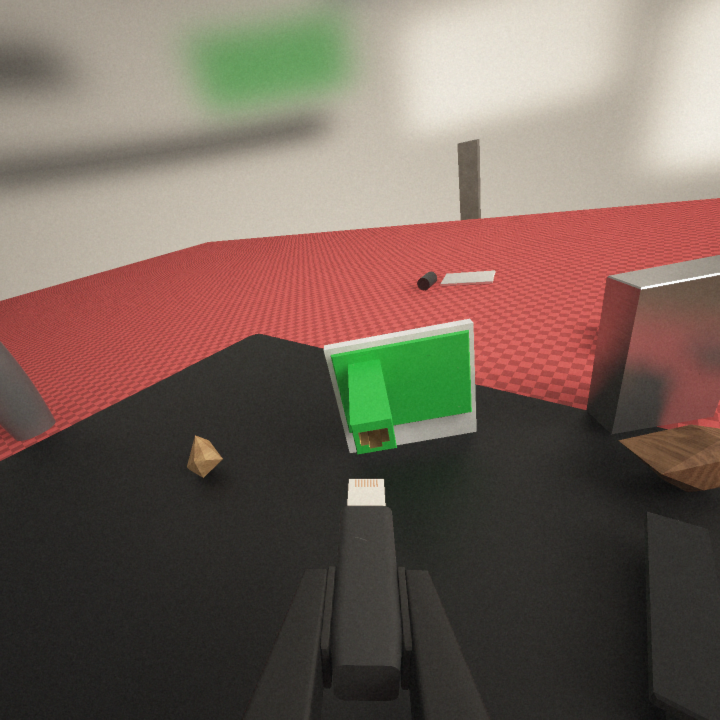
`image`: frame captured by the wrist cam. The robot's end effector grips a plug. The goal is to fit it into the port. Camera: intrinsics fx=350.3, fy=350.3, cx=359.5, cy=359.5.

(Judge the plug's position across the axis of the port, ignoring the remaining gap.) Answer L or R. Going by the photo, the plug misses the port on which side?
L
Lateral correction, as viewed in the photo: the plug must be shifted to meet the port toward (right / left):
Right
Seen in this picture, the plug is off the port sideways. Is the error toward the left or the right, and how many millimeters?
Toward the left, 4.7 mm
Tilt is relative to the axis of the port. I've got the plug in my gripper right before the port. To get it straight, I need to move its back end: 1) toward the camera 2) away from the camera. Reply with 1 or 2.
2
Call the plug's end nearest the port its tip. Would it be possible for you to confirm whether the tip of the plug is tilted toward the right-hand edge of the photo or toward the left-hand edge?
It is tilted toward the right-hand edge.
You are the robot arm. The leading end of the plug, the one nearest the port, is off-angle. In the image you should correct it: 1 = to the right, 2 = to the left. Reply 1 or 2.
2
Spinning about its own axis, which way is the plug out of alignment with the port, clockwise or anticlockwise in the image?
It's out clockwise.
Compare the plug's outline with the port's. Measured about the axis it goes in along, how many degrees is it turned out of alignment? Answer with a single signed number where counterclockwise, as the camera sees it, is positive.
-10 degrees
